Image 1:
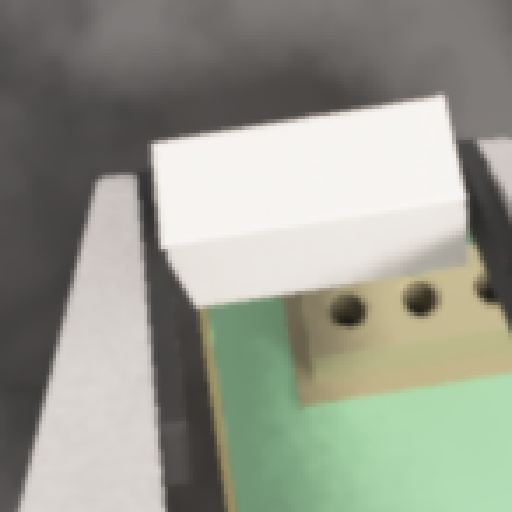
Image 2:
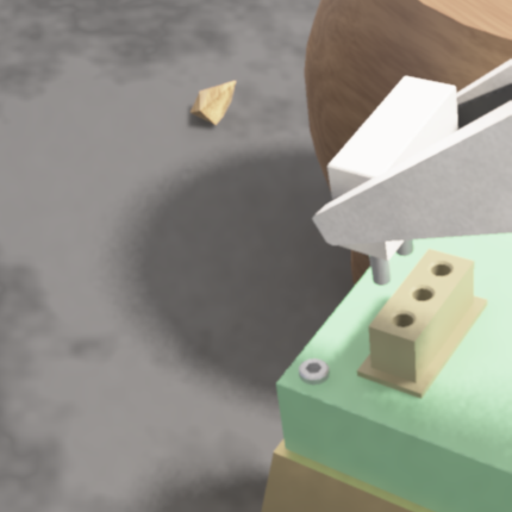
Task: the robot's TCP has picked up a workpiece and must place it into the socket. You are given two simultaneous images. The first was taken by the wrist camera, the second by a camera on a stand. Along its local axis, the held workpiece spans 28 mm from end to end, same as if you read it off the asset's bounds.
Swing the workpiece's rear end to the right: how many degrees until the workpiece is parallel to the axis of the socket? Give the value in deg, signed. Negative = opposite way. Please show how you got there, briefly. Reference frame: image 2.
Leading end at (404, 250)
20 mm back along its center line: (396, 164)
If it were straight, that would be at (401, 158)
The difference has a component of 5.0 px to the left
At about 6.3 px/mm, that's 5.0 / 6.3 = 0.8 mm
Its rear end leans asin(0.8 / 20) = 2° that way, so its leading end points to the right
Answer: 2

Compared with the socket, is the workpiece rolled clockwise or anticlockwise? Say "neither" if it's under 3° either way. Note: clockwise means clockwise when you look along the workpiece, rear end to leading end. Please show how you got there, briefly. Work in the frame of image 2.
Across its leading end, its midline runs from (396, 247) to (411, 252)
Matched to the socket, that would run from (396, 248) to (412, 252)
So it's rolled about 2° clockwise
Answer: neither

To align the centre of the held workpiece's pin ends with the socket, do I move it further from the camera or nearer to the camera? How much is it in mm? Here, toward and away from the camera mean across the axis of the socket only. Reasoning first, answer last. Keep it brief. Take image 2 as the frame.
Image 2: leading end at (404, 250), socket at (422, 293)
Image 1: leading end at (334, 272), socket at (419, 296)
Let g be the gap along the axis, d the offset away from image 2's camera, and s the offset to the right in image 2
s ≈ -2.9 mm
In image 2 it looks 7.7 mm out along the axis: 0.74 g + 0.67 d + 0.01 s = 7.7
In image 1 it looks -8.5 mm across the axis (right is positive): 0.68 d + 0.73 s = -8.5
Solving: g = 18.9 mm, d = -9.4 mm
Answer: Further, 9.4 mm

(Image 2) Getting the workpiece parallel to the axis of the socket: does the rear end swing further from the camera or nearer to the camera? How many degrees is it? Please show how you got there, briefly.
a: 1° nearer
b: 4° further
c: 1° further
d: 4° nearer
Leading end at (404, 250)
20 mm back along its center line: (396, 164)
If it were straight, that would be at (401, 158)
The difference has a component of 5.2 px nearer to the camera
At about 3.49 px/mm, that's 5.2 / 3.49 = 1.5 mm
Its rear end leans asin(1.5 / 20) = 4° that way, so its leading end points further from the camera
Answer: b
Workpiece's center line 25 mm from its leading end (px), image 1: (307, 183)
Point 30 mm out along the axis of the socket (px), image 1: (432, 199)
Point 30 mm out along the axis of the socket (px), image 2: (419, 166)
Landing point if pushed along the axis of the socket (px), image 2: (407, 326)
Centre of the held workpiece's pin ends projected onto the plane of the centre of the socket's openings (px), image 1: (335, 325)
